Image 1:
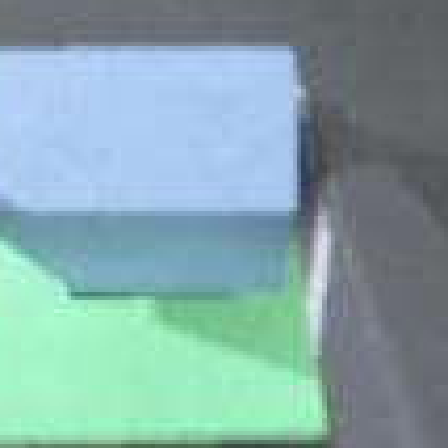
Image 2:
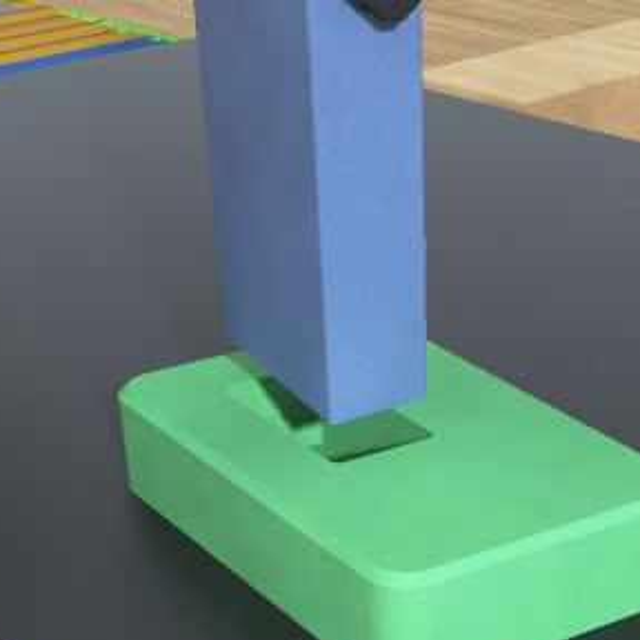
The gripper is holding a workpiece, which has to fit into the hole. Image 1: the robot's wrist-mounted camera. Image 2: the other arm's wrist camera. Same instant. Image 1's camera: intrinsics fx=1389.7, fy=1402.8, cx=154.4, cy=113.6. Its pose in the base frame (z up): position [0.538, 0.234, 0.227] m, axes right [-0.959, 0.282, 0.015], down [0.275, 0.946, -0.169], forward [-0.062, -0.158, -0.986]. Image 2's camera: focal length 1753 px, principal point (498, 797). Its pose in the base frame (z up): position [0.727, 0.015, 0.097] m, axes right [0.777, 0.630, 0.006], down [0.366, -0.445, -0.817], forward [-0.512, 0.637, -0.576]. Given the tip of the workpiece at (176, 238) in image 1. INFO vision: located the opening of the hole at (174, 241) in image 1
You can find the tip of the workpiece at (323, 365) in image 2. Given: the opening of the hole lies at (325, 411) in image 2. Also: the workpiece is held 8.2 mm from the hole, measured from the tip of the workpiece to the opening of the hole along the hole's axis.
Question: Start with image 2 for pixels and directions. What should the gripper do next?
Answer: Tilt the workpiece's top 6.1 degrees farther from the camera, pivoting on its tip. Then push it straight in.
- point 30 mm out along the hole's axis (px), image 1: (180, 226)
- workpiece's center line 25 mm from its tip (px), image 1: (166, 217)
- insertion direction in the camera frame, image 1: [-0.02, 0.17, 0.99]
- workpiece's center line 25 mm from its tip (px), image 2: (315, 221)
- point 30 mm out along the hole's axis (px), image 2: (315, 236)
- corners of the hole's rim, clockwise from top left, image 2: (219, 388), (316, 364), (437, 435), (335, 464)
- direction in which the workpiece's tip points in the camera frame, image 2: [-0.01, 0.75, 0.66]
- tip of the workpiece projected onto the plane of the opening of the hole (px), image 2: (326, 411)
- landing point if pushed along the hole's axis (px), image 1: (174, 242)
